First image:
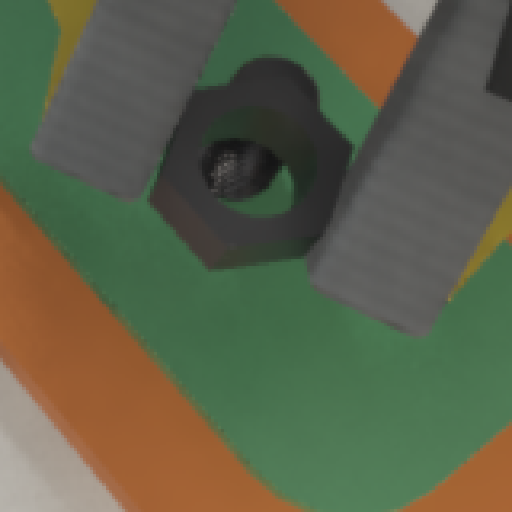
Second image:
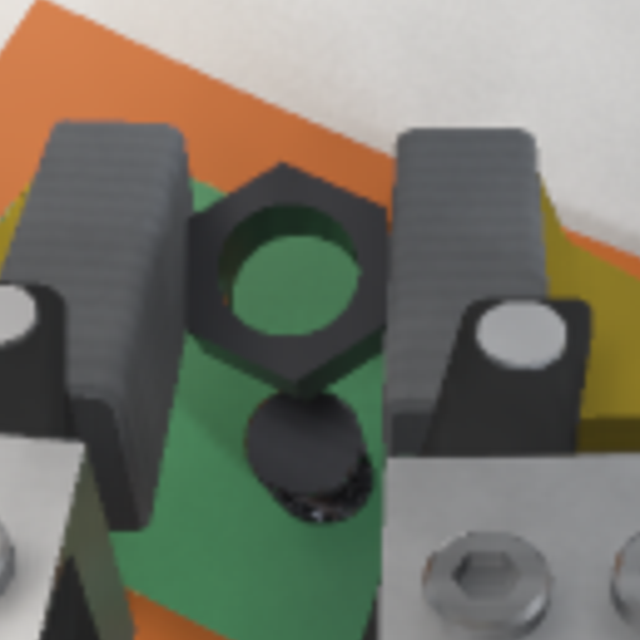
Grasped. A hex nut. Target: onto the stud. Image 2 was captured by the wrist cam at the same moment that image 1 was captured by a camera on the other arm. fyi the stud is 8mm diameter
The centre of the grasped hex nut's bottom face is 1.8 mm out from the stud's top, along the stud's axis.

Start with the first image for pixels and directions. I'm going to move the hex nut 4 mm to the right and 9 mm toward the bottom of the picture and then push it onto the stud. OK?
Not yet. That move goes the wrong way. Move the hex nut 4 mm to the right and 9 mm toward the top of the picture. Then slide it straight on.

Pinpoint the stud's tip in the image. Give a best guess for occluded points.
(274, 96)

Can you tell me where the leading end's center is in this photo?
(237, 189)

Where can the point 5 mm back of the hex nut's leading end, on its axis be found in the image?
(252, 168)

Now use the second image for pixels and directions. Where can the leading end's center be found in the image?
(298, 297)

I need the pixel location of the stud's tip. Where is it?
(302, 440)

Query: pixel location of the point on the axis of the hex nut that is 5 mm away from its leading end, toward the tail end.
(290, 276)

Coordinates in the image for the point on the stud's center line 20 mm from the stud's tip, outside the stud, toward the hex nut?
(267, 375)

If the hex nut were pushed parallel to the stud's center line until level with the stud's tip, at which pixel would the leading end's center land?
(301, 304)

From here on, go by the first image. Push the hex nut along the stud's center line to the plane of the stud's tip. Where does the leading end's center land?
(233, 196)
